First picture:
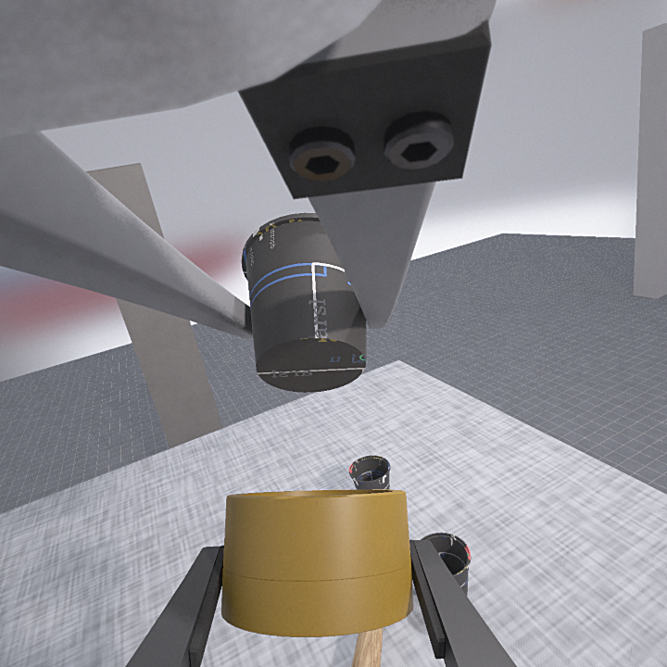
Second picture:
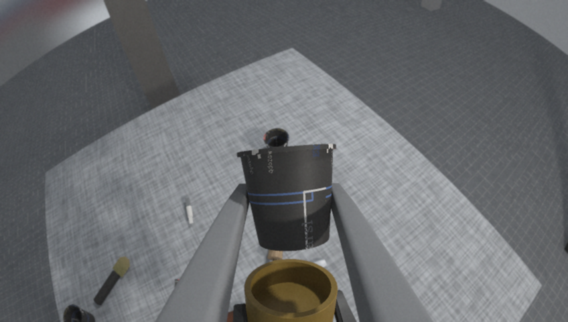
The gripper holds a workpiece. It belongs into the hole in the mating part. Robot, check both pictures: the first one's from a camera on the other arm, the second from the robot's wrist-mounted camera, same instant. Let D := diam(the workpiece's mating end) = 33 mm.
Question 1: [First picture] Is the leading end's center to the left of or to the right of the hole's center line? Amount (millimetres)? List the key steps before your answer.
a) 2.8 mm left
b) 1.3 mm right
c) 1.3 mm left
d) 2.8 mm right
Leading end at (311, 367), hole at (316, 492)
Gap along the axis ≈ 35.7 mm
Pushed straight in, it lands at (312, 493)
Its miss has a component of 4.4 px left
Scale that way ≈ 3.5 px/mm
Offset = 4.4 / 3.5 = 1.3 mm
Answer: c
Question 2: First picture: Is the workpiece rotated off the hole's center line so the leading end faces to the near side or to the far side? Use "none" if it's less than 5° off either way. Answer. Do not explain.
near side
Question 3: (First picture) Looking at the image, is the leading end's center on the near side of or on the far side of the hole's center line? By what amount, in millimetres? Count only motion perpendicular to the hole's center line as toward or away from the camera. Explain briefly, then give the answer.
The first picture: leading end at (311, 367), hole at (316, 492)
The second picture: leading end at (294, 239), hole at (291, 284)
Let g be the gap along the axis, d the offset away from the first picture's camera, and s the offset to the right in the first picture
s ≈ -1.3 mm
In the first picture it looks 35.4 mm out along the axis: 1.0 g + 0.03 d = 35.4
In the second picture it looks 21.2 mm out along the axis: 0.76 g + 0.63 d + 0.16 s = 21.2
Solving: g = 35.7 mm, d = -9.1 mm
Answer: near side, 9.1 mm
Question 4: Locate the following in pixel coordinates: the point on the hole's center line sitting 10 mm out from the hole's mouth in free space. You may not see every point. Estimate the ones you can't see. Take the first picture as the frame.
(316, 457)
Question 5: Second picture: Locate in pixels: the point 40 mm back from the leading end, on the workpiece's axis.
(286, 154)
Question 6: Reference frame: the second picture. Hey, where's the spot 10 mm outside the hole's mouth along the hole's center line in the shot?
(291, 270)
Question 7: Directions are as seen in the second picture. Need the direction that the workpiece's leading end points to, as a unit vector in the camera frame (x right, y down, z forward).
[0.09, 1.00, 0.00]
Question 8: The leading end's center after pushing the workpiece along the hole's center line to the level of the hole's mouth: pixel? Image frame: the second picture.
(292, 295)
